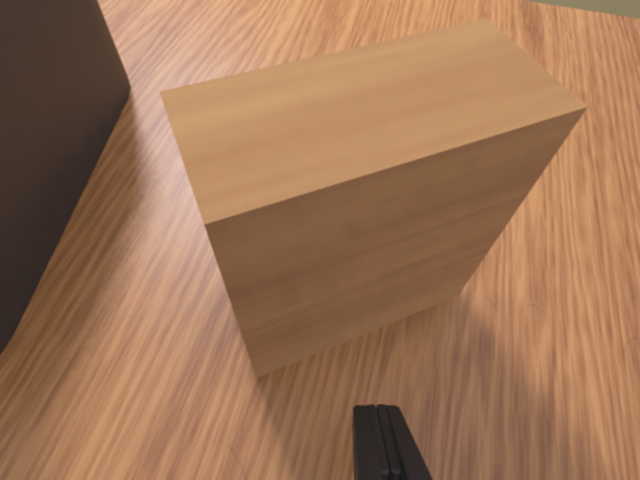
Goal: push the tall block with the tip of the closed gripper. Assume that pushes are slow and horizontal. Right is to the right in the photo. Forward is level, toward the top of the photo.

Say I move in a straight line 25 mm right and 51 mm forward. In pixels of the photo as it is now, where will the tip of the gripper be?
(454, 213)

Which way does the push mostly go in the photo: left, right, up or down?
up

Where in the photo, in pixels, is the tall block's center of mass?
(354, 224)

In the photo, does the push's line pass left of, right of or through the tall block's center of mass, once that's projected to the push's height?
Right of it

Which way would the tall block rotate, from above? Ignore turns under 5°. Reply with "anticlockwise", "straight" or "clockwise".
anticlockwise
